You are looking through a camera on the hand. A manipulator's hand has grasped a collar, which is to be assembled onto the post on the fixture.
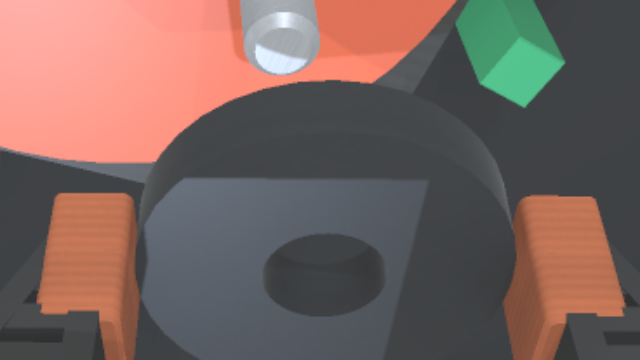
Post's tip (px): [282, 51]
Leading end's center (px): [321, 224]
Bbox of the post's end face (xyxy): [255, 27, 310, 73]
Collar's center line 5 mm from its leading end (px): [323, 259]
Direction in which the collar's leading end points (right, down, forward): [0.00, -0.77, 0.64]
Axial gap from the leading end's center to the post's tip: 29 mm
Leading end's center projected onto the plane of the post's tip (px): [298, 57]
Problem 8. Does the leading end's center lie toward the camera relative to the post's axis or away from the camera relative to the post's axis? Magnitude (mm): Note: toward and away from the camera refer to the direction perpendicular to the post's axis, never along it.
Away, 1 mm
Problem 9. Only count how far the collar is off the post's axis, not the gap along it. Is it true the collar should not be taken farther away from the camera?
Yes
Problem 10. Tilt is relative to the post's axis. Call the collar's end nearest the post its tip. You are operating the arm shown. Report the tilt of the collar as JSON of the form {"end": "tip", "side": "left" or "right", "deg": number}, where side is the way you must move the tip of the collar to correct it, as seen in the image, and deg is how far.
{"end": "tip", "side": "left", "deg": 3.7}
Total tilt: 3.7 deg
